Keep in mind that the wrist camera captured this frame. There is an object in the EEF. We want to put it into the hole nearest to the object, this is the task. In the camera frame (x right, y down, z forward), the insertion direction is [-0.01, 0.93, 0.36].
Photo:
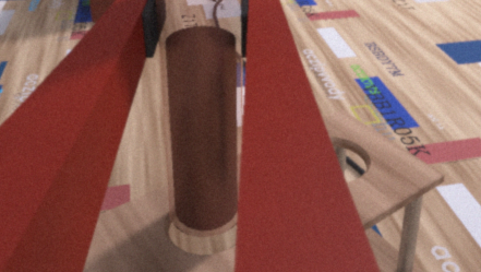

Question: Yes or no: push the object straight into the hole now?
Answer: Yes. It's lined up and straight, so guide it straight in.
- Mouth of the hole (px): [206, 221]
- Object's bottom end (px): [206, 212]
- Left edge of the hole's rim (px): [168, 224]
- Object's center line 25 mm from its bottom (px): [203, 131]
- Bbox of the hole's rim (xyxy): [168, 194, 245, 251]
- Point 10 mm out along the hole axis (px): [205, 190]
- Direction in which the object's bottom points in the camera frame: [-0.01, 0.93, 0.36]
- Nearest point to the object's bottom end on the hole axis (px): [206, 213]
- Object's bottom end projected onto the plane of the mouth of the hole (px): [206, 220]
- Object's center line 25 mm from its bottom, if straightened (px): [204, 131]
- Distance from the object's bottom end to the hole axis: 0.03 cm
